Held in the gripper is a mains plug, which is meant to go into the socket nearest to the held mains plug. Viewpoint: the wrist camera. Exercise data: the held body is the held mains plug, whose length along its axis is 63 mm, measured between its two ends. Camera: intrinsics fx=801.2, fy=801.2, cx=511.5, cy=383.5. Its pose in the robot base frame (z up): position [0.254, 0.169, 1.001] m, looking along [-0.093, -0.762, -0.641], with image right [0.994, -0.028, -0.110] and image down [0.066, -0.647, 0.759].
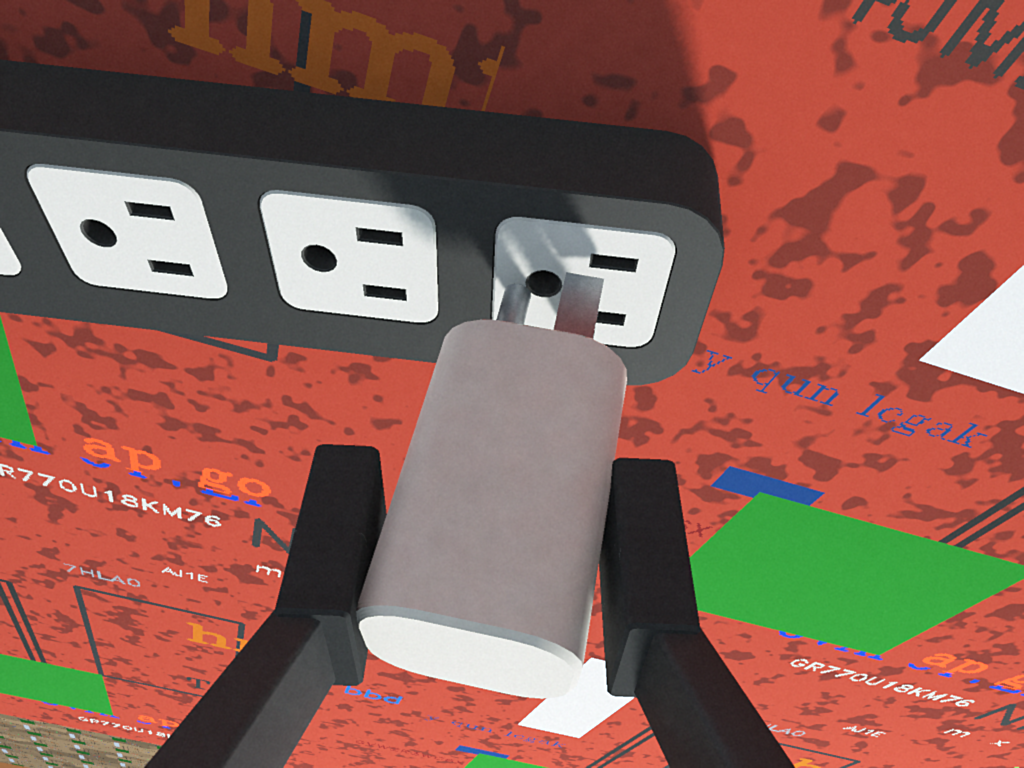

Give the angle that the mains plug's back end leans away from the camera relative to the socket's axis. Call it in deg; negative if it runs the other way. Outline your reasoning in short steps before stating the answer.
If it were straight, the mains plug would be seen about 44° from end-on
It's seen about 49° from end-on
Its back end leans 49 - 44 = 5° away from the camera, so its tip points toward the camera
Answer: +5

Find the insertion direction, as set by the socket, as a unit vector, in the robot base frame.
[0.00, 0.00, -1.00]

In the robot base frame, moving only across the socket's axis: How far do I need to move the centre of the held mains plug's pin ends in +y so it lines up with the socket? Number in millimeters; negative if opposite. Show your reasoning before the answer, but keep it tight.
Move right ≈ 4.3 mm, along [1.00, -0.05, 0.00]
Move away from the camera ≈ -1.8 mm, along [-0.05, -1.00, 0.00]
y: 4.3 × -0.05 + -1.8 × -1.0 = 1.6 mm
Answer: +1.6

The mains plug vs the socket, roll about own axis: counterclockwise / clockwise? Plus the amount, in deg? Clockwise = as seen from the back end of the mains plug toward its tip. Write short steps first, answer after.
Across its tip, its midline runs from (505, 289) to (599, 305)
Matched to the socket, that would run from (505, 288) to (599, 305)
So it's rolled about 1° counterclockwise
Answer: Counterclockwise, 1°

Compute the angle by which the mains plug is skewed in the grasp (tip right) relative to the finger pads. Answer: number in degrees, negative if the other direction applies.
+10

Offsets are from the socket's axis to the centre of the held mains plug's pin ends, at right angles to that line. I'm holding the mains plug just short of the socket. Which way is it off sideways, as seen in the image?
Left.

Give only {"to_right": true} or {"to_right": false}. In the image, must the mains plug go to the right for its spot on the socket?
{"to_right": true}

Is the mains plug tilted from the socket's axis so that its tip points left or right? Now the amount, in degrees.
Right, 5°

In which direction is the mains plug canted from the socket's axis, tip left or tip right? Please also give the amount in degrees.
Right, 5°

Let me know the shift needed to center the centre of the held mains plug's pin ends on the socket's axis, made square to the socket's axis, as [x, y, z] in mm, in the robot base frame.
[4.4, 1.6, 0.0]

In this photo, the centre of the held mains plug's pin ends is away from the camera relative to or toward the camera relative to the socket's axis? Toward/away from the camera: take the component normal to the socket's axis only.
Away

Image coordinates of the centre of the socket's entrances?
(578, 287)

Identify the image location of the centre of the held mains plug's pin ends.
(551, 297)

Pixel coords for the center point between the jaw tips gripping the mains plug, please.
(494, 492)

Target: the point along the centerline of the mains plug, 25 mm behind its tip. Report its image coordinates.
(523, 417)

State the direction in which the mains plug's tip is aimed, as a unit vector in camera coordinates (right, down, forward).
[0.20, -0.80, 0.57]

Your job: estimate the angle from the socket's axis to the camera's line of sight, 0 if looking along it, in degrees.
43°

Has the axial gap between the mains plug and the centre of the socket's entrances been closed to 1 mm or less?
Yes

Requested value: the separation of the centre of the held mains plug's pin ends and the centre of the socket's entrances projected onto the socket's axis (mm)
0.9 mm

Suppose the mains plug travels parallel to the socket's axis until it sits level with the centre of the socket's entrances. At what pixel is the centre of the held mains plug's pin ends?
(552, 293)

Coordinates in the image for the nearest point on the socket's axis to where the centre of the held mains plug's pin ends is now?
(577, 291)
